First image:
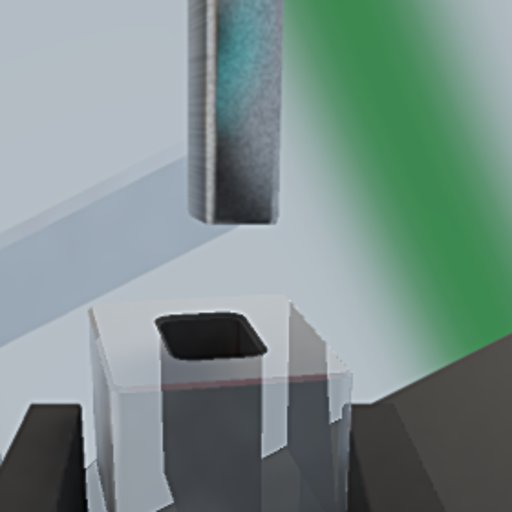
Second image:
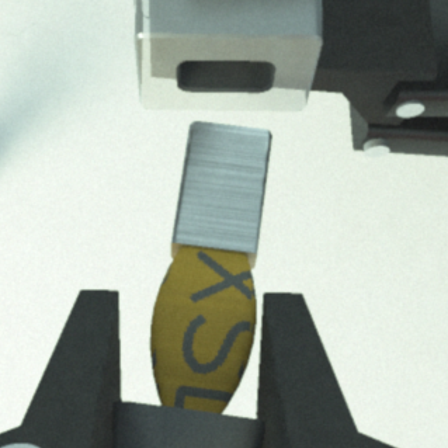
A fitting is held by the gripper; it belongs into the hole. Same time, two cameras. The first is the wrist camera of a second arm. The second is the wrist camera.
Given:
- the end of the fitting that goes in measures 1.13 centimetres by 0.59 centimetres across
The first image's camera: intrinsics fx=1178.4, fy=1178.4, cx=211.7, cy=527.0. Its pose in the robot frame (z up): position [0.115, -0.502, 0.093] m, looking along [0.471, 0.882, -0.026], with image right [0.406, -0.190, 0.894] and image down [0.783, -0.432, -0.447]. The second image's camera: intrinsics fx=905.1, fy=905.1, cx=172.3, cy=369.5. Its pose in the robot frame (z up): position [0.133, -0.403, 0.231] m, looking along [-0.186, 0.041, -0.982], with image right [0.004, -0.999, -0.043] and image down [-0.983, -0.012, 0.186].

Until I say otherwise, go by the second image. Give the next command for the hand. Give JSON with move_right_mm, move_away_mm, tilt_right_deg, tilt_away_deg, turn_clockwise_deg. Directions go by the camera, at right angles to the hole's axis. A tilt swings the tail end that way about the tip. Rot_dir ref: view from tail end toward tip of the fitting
{"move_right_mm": -0.7, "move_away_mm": 1.8, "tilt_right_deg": 7, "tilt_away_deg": 2, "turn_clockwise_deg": 0}
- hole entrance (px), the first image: [209, 334]
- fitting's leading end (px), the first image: [231, 219]
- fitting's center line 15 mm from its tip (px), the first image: [232, 23]
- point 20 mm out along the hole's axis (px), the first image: [206, 90]
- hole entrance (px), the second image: [225, 77]
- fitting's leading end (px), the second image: [230, 135]
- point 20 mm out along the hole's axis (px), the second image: [224, 209]
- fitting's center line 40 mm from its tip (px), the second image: [190, 420]
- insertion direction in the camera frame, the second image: [0.02, -0.97, 0.23]
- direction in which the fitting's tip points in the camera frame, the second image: [0.14, -0.96, 0.26]
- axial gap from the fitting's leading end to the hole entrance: 9.9 mm
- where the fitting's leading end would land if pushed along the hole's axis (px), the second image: [230, 69]
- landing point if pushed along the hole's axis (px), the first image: [231, 335]
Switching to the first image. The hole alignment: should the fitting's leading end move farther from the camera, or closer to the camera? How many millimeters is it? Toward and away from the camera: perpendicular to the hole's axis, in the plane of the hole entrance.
farther, 0.3 mm
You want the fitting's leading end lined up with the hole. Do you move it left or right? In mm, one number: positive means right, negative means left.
-1.9
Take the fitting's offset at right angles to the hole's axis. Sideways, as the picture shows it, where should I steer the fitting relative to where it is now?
Further left
